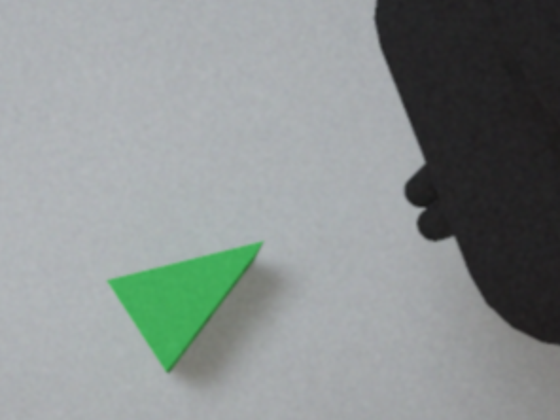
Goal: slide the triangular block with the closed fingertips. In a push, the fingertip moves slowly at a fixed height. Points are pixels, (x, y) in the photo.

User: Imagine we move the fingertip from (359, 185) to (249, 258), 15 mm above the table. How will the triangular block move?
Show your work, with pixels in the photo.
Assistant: In the photo, it goes mostly left.
The center of mass is at (179, 303).
The push's line passes through the center of mass.
Pushing left, through the center of mass, slides it with almost no turn.
Answer: It slides along with almost no turn.
